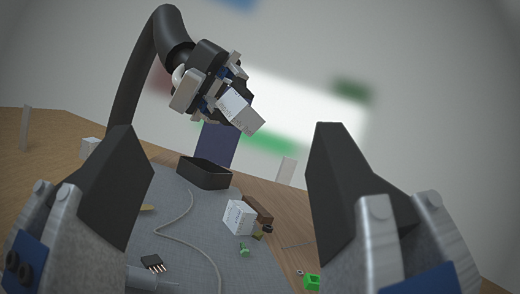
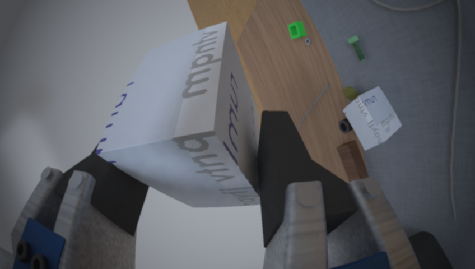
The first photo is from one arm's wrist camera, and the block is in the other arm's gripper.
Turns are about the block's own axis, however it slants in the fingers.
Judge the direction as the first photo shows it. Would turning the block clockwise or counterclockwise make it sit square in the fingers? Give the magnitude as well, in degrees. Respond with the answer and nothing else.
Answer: 16° counterclockwise
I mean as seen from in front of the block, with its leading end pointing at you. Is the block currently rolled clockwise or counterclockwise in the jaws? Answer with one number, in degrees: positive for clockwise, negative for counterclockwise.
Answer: 16
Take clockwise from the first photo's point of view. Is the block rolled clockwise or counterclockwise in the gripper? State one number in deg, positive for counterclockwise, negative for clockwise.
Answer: -16
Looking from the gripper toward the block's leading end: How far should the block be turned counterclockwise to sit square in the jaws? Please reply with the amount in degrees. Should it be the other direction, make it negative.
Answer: -16
